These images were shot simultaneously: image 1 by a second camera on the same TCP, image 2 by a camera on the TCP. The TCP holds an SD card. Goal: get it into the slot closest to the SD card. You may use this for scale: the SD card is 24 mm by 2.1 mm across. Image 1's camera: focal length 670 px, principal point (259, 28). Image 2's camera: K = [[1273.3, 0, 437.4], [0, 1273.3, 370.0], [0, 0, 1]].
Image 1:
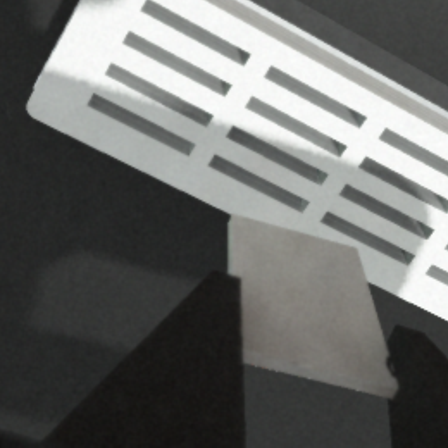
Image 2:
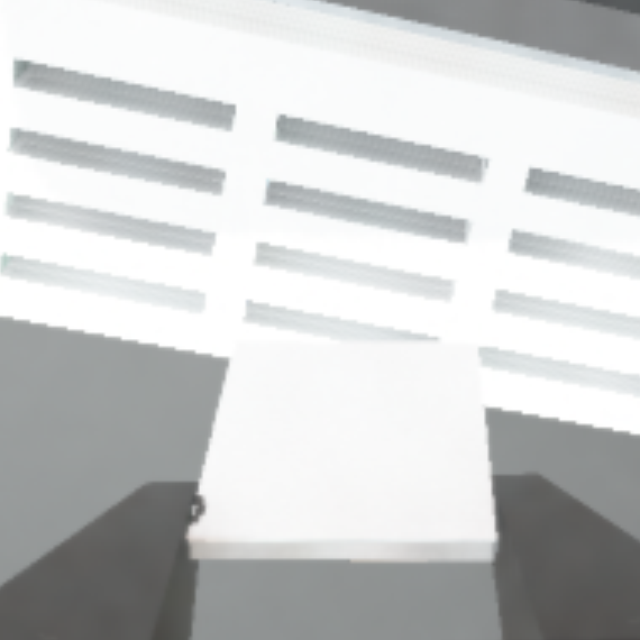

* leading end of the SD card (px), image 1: (293, 235)
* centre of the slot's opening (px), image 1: (277, 156)
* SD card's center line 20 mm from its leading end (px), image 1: (305, 312)
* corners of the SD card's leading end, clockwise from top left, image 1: (232, 212), (356, 247), (352, 256), (228, 222)
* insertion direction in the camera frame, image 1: [-0.04, -0.29, 0.95]
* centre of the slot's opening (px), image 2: (368, 212)
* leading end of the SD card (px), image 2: (356, 349)
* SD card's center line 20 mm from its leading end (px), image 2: (348, 463)
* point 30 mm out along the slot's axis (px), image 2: (360, 331)
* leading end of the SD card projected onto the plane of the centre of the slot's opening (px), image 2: (366, 221)
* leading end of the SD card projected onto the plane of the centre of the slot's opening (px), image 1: (280, 152)
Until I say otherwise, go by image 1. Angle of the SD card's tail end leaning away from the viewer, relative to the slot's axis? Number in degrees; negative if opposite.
0
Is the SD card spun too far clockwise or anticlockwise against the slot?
anticlockwise
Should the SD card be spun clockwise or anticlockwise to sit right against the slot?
clockwise
